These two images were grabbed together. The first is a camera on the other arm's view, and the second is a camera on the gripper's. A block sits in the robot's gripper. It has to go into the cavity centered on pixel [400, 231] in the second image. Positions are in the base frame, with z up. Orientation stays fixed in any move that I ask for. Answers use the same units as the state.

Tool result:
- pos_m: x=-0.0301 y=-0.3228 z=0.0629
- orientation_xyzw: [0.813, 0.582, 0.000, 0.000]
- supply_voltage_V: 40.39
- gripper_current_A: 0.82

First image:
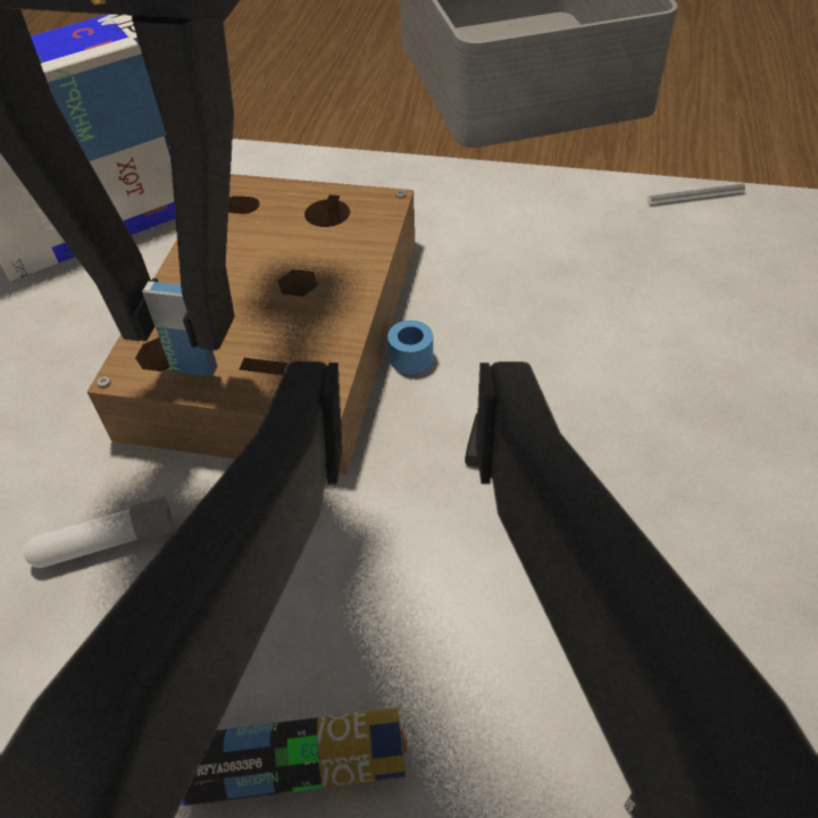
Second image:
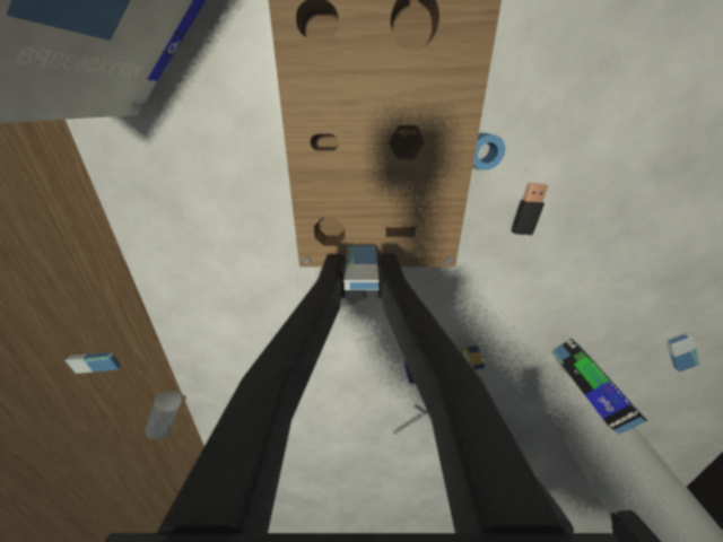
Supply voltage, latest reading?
40.39 V
